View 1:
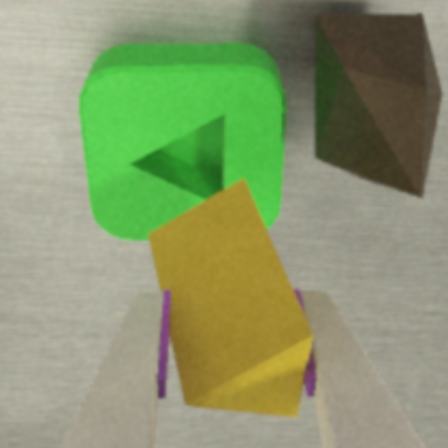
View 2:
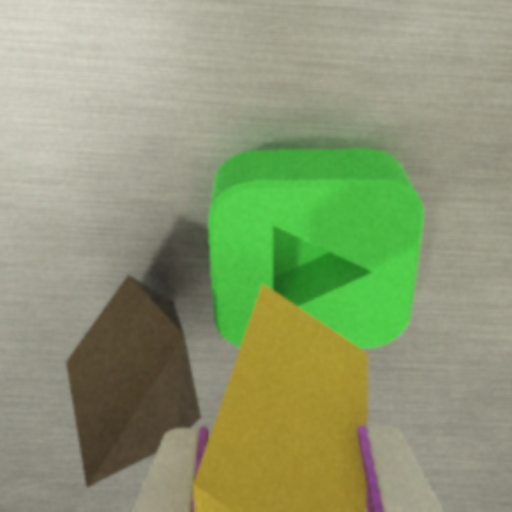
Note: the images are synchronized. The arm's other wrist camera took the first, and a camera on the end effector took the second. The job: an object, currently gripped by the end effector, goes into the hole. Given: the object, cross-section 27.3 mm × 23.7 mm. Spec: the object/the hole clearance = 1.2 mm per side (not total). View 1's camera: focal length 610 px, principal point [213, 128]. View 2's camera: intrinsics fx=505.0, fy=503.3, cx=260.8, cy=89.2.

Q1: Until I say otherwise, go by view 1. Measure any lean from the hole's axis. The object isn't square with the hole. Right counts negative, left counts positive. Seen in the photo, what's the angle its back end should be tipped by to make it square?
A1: 13°
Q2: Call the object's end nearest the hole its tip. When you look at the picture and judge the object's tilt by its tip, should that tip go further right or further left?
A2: The tip should go further right.
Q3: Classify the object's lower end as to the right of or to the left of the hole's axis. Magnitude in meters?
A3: Right, 0.0046 m
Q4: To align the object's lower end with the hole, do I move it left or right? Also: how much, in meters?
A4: Left, 0.0046 m
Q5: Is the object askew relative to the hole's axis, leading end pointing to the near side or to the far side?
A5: Near side
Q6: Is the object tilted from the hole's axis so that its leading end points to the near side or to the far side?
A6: Near side
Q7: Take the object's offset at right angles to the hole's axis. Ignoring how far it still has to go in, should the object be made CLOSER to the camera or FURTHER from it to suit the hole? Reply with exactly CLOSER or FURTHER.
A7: CLOSER
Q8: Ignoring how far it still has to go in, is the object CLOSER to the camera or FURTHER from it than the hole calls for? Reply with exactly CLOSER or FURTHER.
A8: FURTHER
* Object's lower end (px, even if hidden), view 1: [209, 221]
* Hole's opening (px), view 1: [192, 163]
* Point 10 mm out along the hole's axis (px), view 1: [192, 183]
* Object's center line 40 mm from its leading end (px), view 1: [257, 361]
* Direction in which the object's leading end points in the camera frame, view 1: [-0.24, -0.57, 0.79]
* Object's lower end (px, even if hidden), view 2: [296, 338]
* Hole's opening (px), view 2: [306, 273]
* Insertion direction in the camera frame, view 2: [-0.01, -0.37, 0.93]
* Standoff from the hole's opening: 0.0236 m
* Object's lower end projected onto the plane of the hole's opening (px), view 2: [289, 266]
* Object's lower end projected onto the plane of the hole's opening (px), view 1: [208, 170]
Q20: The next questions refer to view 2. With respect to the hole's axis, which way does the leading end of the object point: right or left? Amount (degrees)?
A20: Right, 12 degrees
